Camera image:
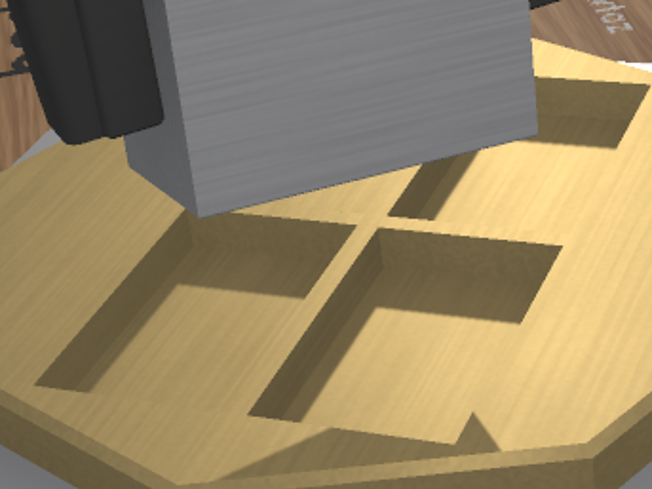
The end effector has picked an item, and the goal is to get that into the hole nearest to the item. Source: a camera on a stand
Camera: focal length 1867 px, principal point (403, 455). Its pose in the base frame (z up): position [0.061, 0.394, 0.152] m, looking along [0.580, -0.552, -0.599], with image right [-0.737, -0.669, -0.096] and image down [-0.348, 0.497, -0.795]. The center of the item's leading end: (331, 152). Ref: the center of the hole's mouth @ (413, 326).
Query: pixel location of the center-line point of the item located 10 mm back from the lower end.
(321, 72)
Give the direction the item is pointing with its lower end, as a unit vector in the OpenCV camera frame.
[0.10, 0.89, 0.44]
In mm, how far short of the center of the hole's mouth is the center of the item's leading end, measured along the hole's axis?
24.0 mm
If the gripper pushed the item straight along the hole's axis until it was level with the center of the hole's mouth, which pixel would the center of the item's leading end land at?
(353, 318)
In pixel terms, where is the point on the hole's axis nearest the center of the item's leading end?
(394, 159)
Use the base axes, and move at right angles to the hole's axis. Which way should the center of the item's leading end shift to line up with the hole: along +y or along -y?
-y
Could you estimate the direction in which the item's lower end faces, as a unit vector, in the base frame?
[-0.13, 0.13, -0.98]
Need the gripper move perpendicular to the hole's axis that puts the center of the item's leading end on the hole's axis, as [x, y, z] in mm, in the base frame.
[-7.8, -2.9, 0.0]
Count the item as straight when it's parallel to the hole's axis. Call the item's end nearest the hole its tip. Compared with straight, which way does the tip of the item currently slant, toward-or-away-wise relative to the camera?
Toward the camera
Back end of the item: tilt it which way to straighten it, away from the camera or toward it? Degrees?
Toward the camera, 11°
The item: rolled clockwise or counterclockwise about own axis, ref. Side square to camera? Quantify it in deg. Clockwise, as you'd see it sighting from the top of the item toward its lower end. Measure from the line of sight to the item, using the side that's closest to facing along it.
22° counterclockwise
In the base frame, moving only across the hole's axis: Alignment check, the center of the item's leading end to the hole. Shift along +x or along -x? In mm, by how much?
7.8 mm -x
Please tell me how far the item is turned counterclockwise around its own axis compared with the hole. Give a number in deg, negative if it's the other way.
-43
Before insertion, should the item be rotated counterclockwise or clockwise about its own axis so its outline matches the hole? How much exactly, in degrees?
43° counterclockwise
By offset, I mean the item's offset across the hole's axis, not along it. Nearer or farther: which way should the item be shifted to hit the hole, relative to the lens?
Nearer
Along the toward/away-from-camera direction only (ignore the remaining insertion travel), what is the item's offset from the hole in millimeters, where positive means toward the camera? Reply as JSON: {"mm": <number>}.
{"mm": -3.7}
